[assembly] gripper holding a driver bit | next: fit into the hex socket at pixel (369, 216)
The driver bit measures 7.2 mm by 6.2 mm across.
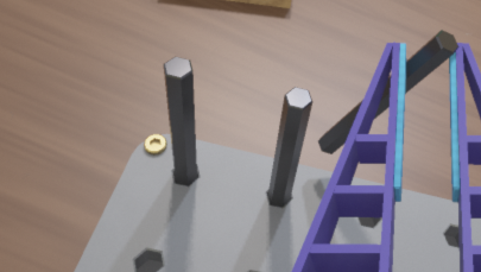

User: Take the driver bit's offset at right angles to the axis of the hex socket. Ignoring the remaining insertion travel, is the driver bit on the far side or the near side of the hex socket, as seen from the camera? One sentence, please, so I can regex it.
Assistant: It is on the far side.
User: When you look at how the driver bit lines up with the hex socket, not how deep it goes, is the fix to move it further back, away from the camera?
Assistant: No
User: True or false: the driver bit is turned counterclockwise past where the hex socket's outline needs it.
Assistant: True
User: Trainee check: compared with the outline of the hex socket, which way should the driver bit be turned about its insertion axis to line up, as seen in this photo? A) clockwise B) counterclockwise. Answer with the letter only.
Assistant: A
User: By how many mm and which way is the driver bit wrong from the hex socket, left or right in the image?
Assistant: 21.0 mm left
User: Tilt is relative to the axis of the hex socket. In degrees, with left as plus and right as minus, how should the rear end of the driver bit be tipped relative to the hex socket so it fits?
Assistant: +19°
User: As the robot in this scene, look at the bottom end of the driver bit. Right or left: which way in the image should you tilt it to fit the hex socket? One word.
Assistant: right
